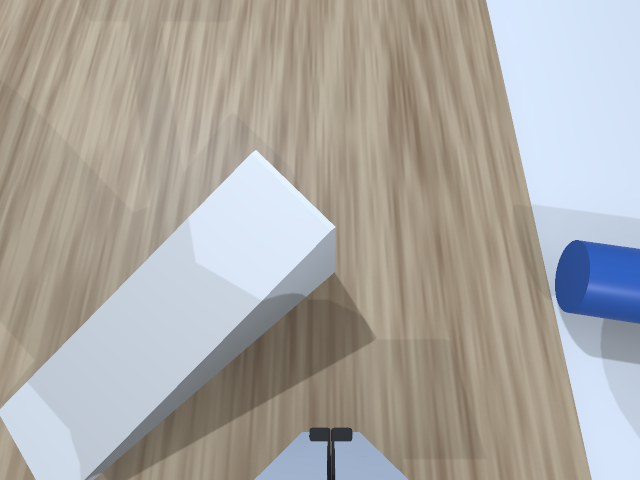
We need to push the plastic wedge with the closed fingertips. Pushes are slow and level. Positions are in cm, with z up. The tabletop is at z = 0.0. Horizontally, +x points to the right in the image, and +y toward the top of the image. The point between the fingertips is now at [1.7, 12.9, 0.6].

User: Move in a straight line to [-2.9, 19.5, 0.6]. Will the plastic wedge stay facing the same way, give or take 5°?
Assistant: No
